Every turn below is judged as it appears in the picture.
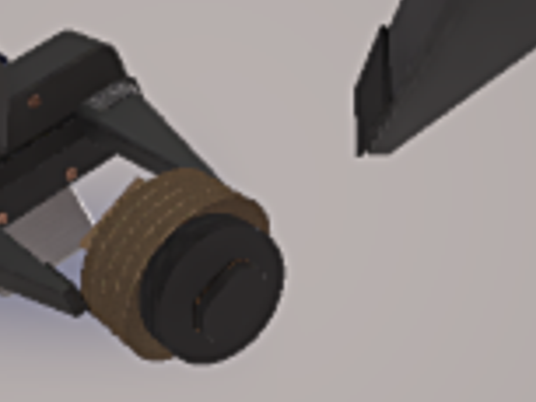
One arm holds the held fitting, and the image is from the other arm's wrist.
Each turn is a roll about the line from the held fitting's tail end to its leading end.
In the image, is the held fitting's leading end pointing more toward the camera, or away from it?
Toward
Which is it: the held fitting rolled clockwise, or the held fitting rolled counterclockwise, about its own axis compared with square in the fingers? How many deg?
Counterclockwise, 18.2°
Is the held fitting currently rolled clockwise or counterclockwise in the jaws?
Counterclockwise
